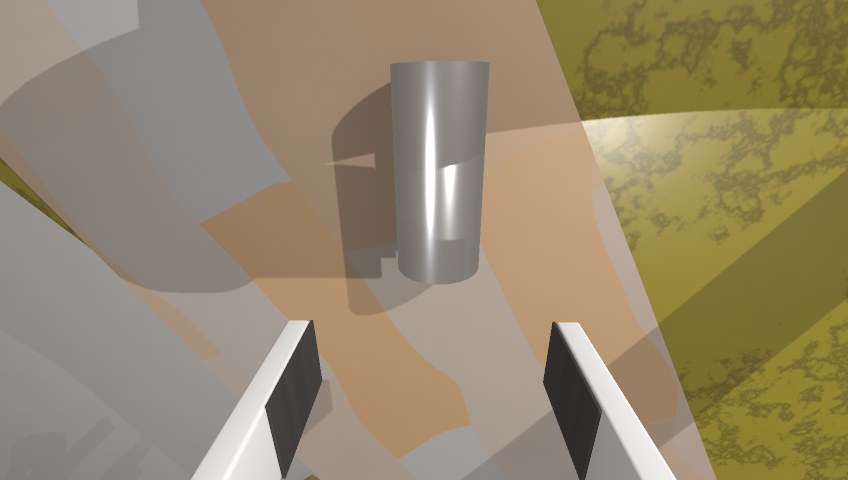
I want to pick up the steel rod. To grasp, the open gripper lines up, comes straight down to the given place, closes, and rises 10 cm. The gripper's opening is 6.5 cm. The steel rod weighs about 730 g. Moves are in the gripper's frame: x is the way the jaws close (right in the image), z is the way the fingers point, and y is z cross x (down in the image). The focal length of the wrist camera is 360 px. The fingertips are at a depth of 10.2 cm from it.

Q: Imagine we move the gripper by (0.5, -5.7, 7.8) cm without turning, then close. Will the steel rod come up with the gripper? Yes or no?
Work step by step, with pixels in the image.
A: Open fingertips: (368, 120) and (522, 119)
Their height above the table: 1.0 cm
Way in: clear.
The fingers overlap it by 2.7 cm from their tips.
Width at the pads: 3.7 cm
Once gripped, the pads press on it head-on.
Weight: about 730 g
Center of mass: (438, 175), 2.2 cm horizontally from the middle of where it's gripped
The pads can hold that.
Answer: Yes
